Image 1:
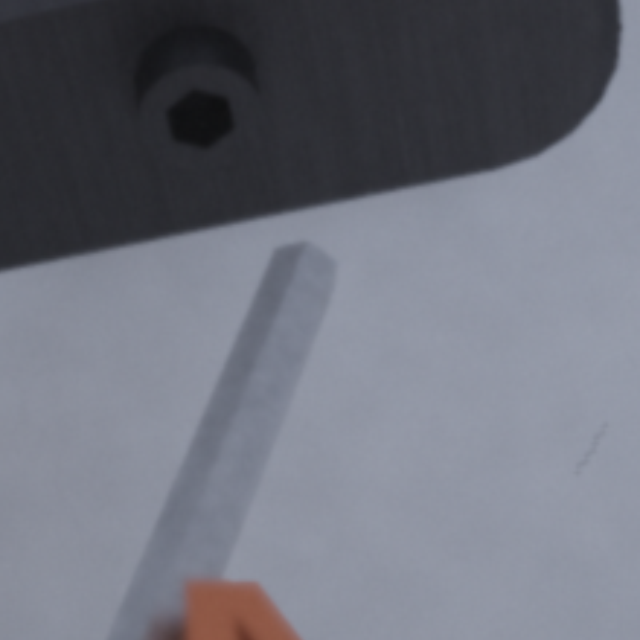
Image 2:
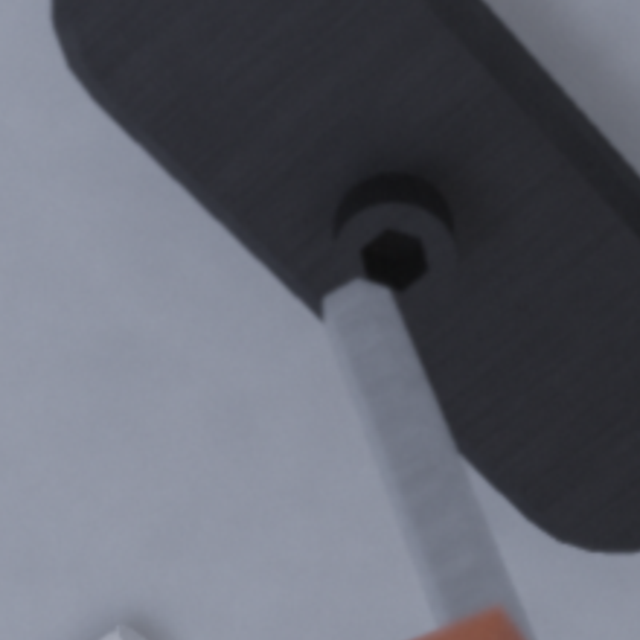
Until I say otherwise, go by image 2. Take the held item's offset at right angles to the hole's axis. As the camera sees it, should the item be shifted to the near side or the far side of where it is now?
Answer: the far side
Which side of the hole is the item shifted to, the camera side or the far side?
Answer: The camera side, 5.6 mm.
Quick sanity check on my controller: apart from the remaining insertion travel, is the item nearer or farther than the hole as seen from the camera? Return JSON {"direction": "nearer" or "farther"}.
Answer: {"direction": "nearer"}
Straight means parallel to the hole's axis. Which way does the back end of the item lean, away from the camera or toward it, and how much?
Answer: Away from the camera, 16 degrees.
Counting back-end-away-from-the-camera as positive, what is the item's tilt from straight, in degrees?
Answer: 16 degrees
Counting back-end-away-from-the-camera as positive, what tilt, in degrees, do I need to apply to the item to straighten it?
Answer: -16 degrees
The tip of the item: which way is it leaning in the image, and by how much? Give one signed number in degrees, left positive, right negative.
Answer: 15°
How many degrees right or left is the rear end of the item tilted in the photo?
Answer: 15° right.
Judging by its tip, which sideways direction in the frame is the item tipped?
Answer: Left
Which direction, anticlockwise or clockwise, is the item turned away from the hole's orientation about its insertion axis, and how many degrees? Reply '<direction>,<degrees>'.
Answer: clockwise,14
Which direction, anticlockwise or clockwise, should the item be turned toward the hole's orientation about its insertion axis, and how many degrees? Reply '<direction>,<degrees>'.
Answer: anticlockwise,14
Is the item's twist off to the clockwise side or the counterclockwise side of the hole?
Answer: clockwise
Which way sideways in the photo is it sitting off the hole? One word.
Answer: left
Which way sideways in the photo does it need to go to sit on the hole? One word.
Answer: right
